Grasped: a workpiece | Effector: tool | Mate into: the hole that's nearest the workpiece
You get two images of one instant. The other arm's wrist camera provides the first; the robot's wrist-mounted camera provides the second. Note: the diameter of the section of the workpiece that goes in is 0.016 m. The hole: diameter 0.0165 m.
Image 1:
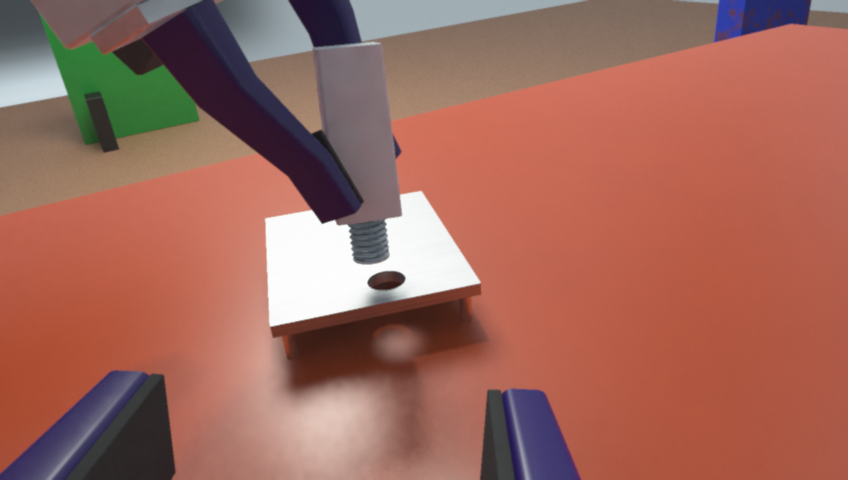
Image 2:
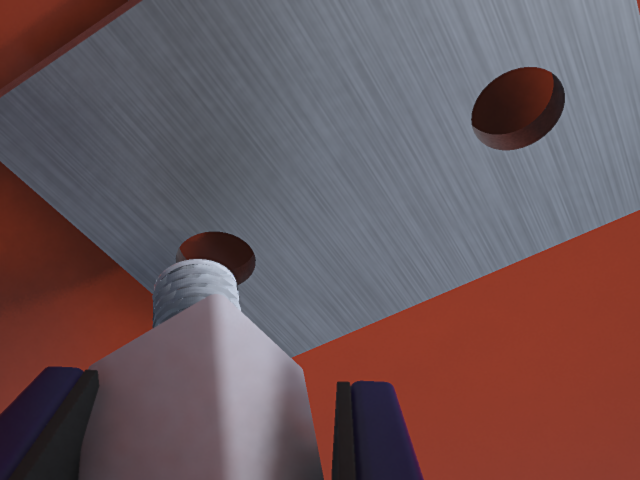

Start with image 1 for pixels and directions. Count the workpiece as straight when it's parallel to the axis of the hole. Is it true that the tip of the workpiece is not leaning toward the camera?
No
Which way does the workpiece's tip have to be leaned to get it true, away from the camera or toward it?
Away
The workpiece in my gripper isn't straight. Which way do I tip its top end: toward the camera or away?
Toward the camera.
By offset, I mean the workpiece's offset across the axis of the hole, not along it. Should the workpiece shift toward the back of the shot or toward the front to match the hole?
Toward the back
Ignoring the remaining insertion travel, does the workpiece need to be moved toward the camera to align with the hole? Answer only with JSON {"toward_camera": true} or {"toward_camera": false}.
{"toward_camera": false}
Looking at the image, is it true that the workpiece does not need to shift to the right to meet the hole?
No
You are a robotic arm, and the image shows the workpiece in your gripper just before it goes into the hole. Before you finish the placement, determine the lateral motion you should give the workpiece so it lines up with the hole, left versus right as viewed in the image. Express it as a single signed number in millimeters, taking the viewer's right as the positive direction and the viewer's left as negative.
+4.9 mm
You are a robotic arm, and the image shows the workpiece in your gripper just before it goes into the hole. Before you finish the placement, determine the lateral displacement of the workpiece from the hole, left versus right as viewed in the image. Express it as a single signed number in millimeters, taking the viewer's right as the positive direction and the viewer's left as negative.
-4.9 mm
